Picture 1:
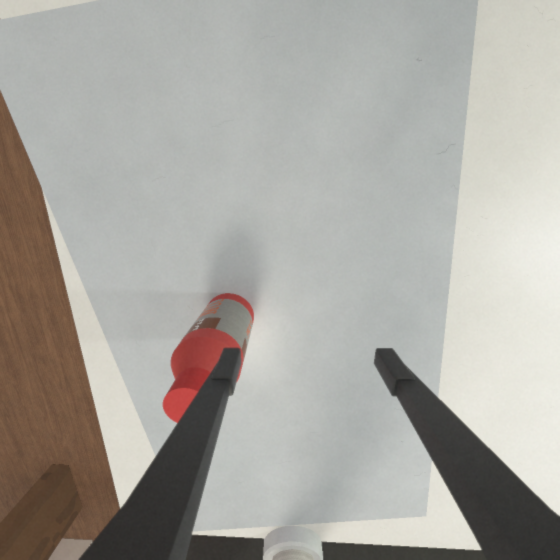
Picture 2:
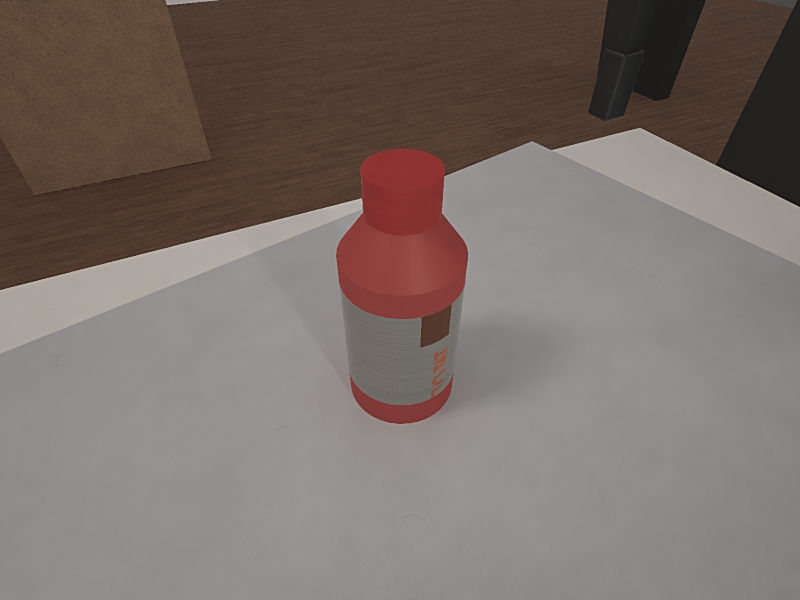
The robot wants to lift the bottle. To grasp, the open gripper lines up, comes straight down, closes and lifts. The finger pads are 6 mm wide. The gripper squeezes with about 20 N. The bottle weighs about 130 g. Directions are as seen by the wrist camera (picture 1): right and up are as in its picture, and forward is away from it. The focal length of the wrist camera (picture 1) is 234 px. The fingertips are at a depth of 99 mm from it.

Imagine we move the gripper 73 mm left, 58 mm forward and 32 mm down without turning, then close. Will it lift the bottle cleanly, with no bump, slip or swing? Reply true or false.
true

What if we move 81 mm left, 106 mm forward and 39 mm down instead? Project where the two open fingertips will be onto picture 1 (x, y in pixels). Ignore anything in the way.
(168, 360) and (232, 360)

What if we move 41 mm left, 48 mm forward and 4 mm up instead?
(189, 324) and (278, 324)
